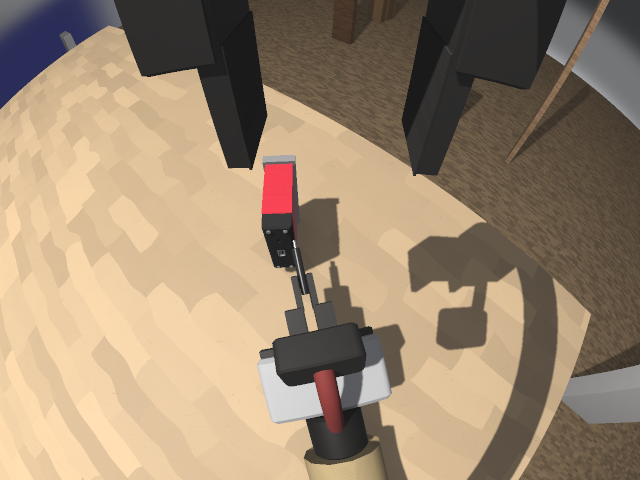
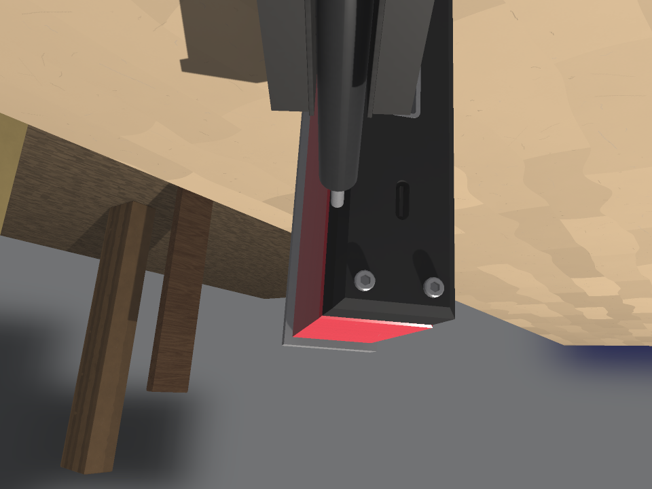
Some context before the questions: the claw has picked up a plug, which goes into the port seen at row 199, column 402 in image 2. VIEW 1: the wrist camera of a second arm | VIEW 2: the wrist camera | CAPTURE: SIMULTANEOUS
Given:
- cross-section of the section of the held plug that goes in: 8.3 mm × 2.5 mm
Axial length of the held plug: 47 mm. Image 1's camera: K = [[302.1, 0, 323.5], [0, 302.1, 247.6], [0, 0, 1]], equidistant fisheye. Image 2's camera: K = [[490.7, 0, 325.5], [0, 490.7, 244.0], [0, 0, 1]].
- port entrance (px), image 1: (278, 240)
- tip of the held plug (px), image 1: (294, 241)
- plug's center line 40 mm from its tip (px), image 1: (303, 285)
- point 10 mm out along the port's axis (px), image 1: (278, 251)
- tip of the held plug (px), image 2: (337, 190)
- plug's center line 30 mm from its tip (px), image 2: (342, 70)
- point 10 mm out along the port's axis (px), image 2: (419, 181)
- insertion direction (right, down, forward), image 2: [-0.17, 0.25, 0.95]
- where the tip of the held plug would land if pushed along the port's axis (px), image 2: (336, 192)
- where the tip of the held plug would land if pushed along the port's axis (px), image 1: (294, 240)

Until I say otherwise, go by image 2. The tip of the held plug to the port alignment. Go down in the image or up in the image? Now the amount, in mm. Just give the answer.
down, 0.6 mm

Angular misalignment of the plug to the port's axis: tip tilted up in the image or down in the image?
down

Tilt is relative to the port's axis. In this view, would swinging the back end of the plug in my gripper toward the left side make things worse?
Yes

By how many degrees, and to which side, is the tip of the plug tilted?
10° to the right

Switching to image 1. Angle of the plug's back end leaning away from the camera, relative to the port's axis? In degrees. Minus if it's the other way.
13

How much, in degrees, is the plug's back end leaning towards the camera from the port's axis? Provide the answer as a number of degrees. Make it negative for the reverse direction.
-13
